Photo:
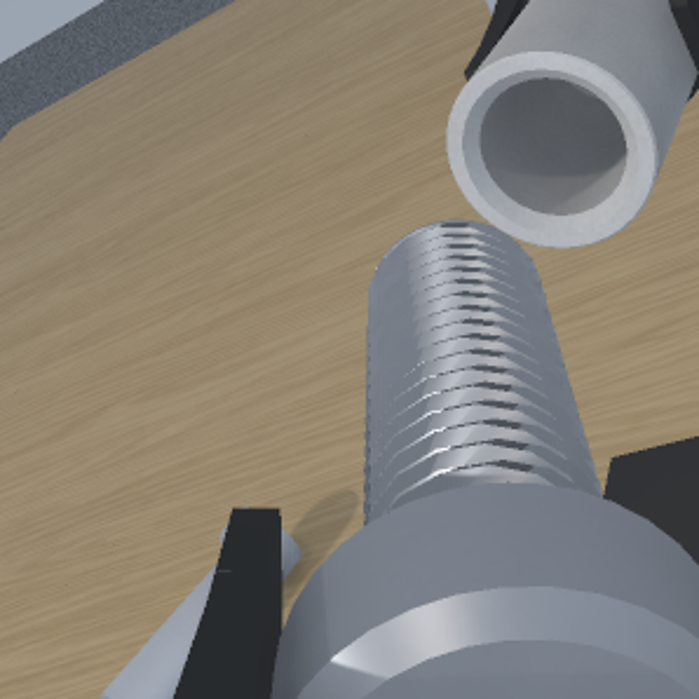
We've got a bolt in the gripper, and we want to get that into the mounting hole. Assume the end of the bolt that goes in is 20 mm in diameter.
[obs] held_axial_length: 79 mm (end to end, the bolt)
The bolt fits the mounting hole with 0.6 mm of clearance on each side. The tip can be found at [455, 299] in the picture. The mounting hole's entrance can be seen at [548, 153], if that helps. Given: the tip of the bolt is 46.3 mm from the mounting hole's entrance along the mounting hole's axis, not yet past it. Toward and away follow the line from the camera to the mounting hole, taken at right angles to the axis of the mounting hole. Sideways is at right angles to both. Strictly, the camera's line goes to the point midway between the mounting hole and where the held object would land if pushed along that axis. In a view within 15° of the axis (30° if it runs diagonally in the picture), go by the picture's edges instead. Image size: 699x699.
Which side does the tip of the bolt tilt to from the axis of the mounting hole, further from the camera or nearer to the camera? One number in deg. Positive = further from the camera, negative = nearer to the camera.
16
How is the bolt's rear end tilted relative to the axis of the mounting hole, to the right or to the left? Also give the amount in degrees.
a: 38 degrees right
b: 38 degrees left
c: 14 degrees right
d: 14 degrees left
c
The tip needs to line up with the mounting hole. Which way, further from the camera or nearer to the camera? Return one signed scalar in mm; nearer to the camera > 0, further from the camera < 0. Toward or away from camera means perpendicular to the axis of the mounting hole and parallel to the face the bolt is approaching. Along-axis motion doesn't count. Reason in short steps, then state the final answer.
Tip at [455, 299], mounting hole at [548, 153]
Gap along the axis ≈ 46.3 mm
Pushed straight in, it lands at [549, 135]
Its miss has a component of 16.5 px nearer to the camera
Scale that way ≈ 6.36 px/mm
Offset = 16.5 / 6.36 = 2.6 mm
Final answer: -2.6
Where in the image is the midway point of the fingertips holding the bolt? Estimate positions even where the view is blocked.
[496, 600]
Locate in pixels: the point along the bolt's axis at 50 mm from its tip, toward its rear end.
[488, 552]
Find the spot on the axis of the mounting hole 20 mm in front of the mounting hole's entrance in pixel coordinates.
[513, 216]
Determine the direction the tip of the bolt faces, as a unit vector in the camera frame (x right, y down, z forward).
[0.00, -0.29, 0.96]
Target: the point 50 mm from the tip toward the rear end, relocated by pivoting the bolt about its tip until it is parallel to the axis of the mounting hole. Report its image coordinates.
[279, 602]
